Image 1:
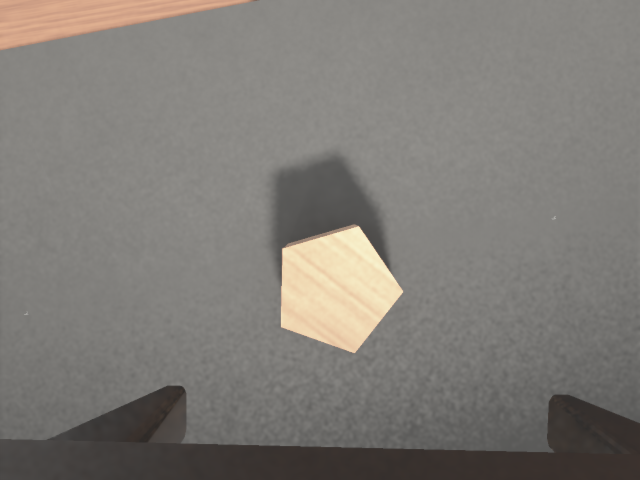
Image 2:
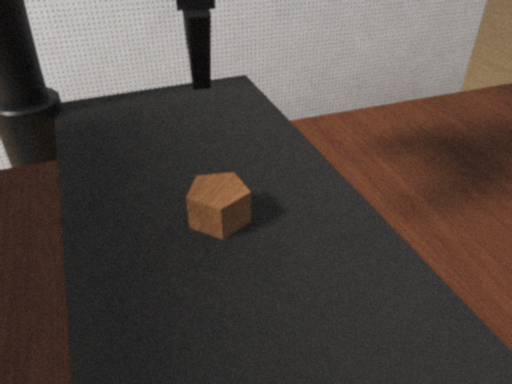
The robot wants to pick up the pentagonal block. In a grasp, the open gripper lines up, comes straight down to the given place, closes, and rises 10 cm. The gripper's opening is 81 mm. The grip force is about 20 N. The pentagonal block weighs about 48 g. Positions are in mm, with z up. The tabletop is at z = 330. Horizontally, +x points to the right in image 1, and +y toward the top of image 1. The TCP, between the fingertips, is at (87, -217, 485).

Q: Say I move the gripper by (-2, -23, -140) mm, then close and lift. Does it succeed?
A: No
